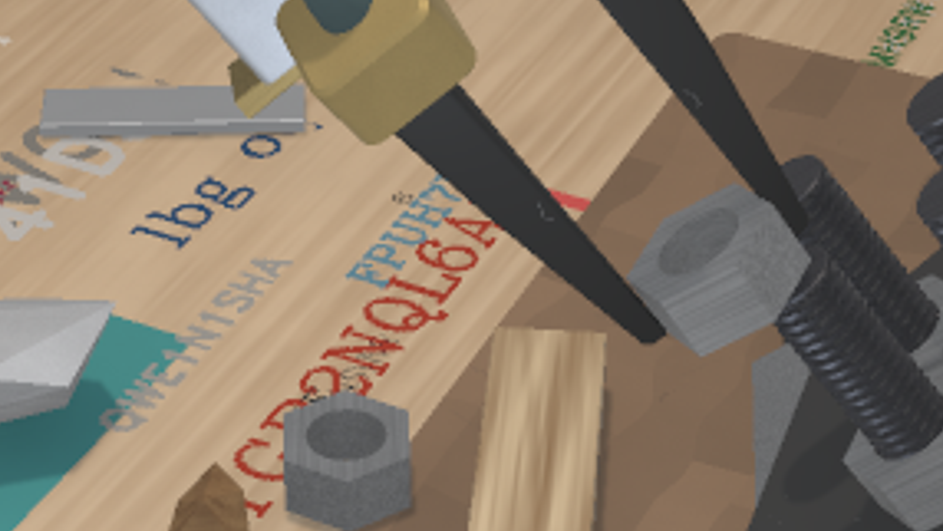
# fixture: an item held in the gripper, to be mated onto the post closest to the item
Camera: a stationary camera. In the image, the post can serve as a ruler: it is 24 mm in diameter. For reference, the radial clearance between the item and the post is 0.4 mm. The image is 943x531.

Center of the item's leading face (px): (738, 296)
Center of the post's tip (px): (790, 276)
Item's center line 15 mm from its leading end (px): (708, 256)
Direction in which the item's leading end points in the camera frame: [0.56, 0.66, 0.51]
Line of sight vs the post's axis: 60°
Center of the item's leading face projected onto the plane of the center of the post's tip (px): (748, 308)
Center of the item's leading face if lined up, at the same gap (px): (780, 264)
